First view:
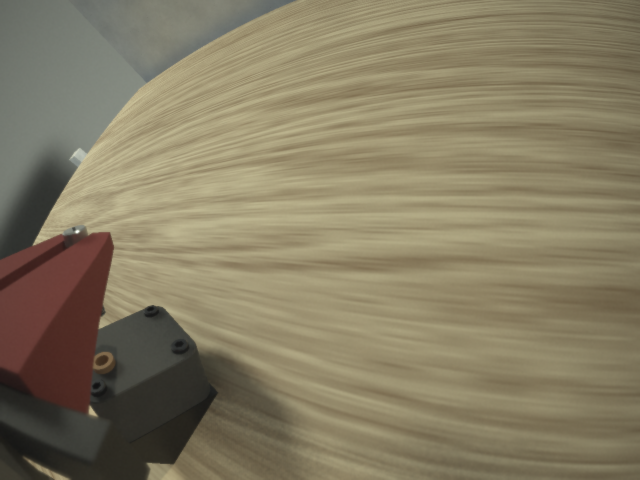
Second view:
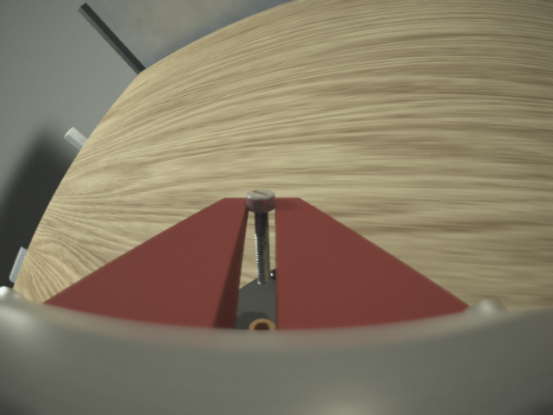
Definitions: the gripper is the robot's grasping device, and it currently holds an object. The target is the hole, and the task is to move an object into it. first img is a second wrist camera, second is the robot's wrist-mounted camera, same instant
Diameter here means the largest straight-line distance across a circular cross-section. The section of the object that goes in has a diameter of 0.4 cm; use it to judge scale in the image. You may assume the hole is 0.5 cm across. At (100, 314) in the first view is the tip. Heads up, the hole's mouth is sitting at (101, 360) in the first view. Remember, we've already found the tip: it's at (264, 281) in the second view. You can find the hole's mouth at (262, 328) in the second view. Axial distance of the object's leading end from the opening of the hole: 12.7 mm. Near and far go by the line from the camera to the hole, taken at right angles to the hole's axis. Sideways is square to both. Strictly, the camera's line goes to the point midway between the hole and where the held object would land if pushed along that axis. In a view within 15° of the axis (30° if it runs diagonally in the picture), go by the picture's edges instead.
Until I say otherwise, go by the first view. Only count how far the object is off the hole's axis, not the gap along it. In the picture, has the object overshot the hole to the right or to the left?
It has overshot to the right.

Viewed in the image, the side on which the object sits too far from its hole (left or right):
Right

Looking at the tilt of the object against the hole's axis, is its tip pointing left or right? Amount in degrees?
1 deg left

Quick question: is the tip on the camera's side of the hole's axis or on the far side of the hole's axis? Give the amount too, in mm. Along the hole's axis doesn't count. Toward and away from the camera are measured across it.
5 mm to the far side

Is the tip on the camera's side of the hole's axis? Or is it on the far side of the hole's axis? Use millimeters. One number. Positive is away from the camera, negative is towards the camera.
5

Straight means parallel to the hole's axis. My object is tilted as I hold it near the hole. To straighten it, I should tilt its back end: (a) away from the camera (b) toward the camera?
b

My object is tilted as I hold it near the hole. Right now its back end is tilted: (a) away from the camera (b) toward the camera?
a
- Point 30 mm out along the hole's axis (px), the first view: (65, 278)
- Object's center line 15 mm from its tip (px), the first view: (85, 270)
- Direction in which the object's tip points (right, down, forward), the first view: [0.02, 0.92, 0.40]
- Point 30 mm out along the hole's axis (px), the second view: (258, 246)
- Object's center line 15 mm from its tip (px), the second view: (262, 237)
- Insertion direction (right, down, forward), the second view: [0.01, 0.90, 0.44]
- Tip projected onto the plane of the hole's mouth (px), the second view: (265, 311)
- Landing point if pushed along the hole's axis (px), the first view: (114, 345)
